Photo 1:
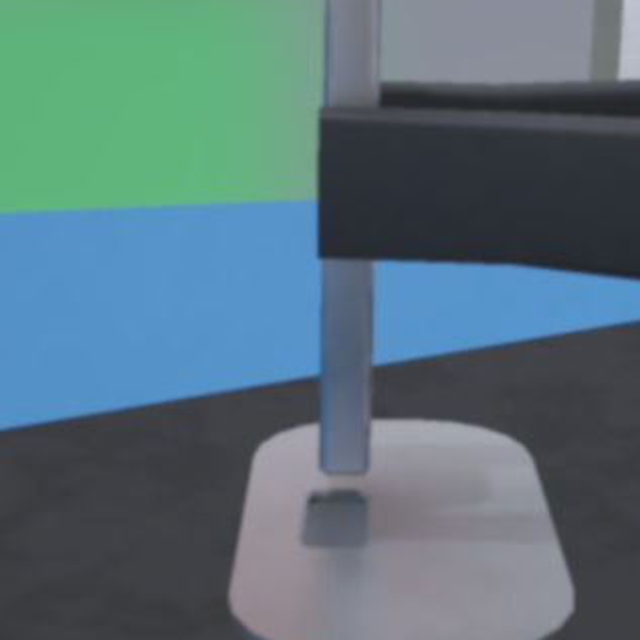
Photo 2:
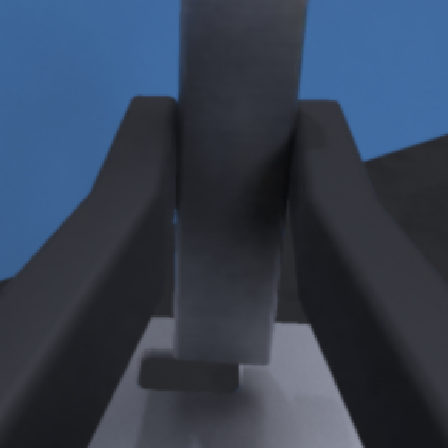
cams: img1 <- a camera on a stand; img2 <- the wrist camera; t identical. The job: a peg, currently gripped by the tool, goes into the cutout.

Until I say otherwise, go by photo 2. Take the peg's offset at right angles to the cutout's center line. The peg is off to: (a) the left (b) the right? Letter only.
b
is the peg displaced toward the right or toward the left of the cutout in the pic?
toward the right
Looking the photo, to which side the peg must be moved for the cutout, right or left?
Left
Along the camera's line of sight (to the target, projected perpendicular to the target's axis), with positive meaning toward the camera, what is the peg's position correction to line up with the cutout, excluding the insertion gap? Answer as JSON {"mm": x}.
{"mm": -1}
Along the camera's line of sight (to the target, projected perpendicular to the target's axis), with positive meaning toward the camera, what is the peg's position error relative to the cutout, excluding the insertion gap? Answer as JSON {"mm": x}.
{"mm": 1}
